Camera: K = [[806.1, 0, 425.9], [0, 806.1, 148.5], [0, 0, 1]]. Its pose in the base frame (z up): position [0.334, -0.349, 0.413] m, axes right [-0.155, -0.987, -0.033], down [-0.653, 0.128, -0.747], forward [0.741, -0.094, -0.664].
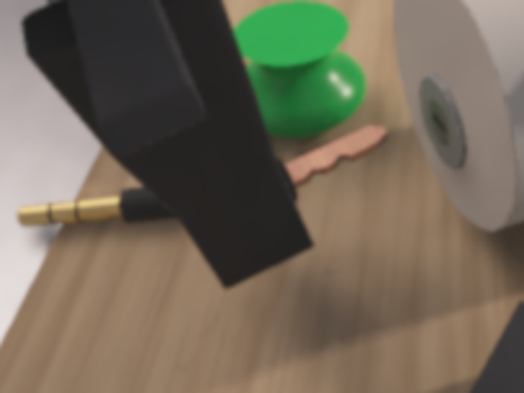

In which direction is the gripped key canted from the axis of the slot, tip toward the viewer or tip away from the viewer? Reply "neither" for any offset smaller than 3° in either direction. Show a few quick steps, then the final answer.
If it were straight, the gripped key would be seen about 75° from end-on
It's seen about 82° from end-on
Its tail end leans 82 - 75 = 7° away from the viewer, so its tip points toward the viewer
Final answer: toward

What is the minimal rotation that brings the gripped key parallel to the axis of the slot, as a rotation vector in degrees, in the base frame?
[9, 3, 0]

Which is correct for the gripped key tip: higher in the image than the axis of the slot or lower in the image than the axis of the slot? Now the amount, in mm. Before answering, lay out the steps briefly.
Tip at (385, 132), slot at (439, 122)
Gap along the axis ≈ 15.6 mm
Pushed straight in, it lands at (441, 114)
Its miss has a component of 7.2 px toward the top of the picture
Scale that way ≈ 3.83 px/mm
Offset = 7.2 / 3.83 = 1.9 mm
Final answer: higher, 1.9 mm

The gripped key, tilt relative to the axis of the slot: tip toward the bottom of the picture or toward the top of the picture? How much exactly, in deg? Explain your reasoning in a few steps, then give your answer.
Tip at (385, 132)
20 mm back along its center line: (313, 166)
If it were straight, that would be at (310, 156)
The difference has a component of 9.9 px toward the bottom of the picture
At about 4.04 px/mm, that's 9.9 / 4.04 = 2.5 mm
Its tail end leans asin(2.5 / 20) = 7° that way, so its tip points toward the top of the picture
Final answer: up, 7°

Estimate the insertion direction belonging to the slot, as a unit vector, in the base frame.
[0.27, -0.96, 0.00]

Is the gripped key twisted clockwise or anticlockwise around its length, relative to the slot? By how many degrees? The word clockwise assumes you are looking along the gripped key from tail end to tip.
Hard to tell from this view: probably between 32° clockwise and 11° anticlockwise. I'd look again from closer, or from another side.

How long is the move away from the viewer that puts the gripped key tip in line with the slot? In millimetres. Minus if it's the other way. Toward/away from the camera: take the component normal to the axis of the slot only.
3.5

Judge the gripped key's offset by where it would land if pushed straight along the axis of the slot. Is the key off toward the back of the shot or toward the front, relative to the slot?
Toward the front

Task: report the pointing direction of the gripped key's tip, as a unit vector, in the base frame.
[0.27, -0.95, 0.16]
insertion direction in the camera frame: [0.91, -0.30, 0.29]
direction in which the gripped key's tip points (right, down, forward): [0.89, -0.42, 0.18]
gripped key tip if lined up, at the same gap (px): (384, 140)
